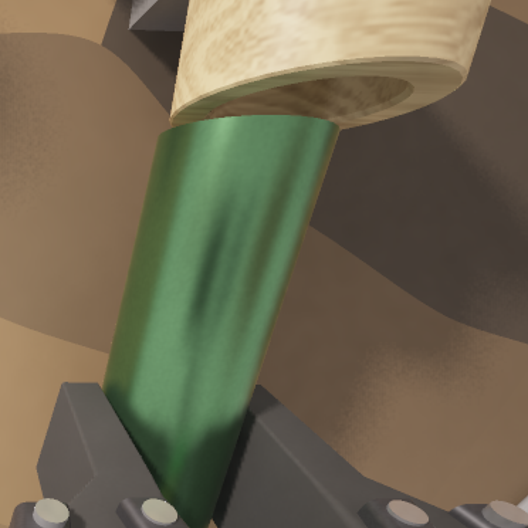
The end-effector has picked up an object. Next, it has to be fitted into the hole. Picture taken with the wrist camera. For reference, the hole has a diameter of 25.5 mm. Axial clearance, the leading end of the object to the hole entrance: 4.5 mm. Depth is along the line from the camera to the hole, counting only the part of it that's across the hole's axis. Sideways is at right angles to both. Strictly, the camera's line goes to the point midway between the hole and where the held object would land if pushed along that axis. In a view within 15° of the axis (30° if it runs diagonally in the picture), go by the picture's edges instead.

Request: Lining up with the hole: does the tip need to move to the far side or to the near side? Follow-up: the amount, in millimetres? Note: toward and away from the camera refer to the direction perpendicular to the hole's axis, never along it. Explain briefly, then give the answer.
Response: Tip at (241, 136), hole at (298, 109)
Gap along the axis ≈ 4.5 mm
Pushed straight in, it lands at (248, 104)
Its miss has a component of 12.4 px to the near side
Scale that way ≈ 1.9 px/mm
Offset = 12.4 / 1.9 = 6.5 mm
Final answer: Far side, 6.5 mm
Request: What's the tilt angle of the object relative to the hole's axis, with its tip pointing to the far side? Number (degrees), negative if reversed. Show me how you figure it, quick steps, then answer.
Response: If it were straight, the object would be seen about 77° from end-on
It's seen about 78° from end-on
Its back end leans 78 - 77 = 1° to the far side, so its tip points to the near side
Final answer: -1
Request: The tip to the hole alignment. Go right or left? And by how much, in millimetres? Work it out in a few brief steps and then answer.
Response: Tip at (241, 136), hole at (298, 109)
Gap along the axis ≈ 4.5 mm
Pushed straight in, it lands at (248, 104)
Its miss has a component of 53.4 px left
Scale that way ≈ 7.64 px/mm
Offset = 53.4 / 7.64 = 7.0 mm
Final answer: Right, 7.0 mm
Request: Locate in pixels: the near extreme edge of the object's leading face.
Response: (242, 115)
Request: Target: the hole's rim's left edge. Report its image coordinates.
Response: (208, 121)
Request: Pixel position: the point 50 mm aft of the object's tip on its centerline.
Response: (161, 429)
